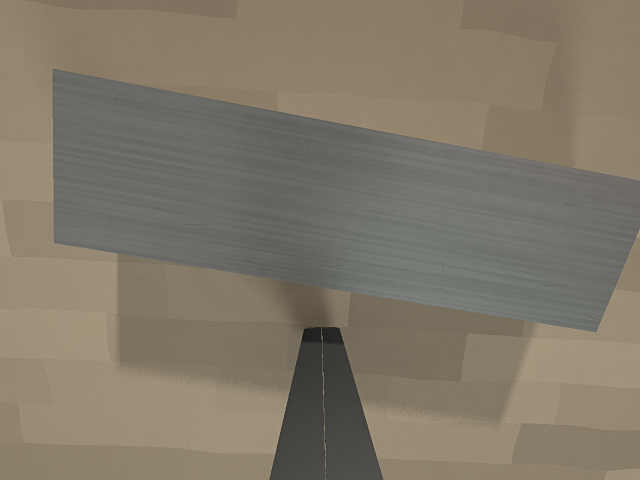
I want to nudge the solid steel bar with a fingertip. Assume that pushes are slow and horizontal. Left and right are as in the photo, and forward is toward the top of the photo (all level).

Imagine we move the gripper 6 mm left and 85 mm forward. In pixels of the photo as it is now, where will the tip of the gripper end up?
(300, 45)

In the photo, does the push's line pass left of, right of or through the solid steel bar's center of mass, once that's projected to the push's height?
Left of it

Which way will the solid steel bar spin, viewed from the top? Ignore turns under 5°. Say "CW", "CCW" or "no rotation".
CW

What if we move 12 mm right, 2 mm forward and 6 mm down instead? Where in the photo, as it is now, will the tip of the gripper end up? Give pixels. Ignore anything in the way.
(357, 325)

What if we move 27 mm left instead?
(237, 339)

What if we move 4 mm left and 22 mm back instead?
(310, 397)
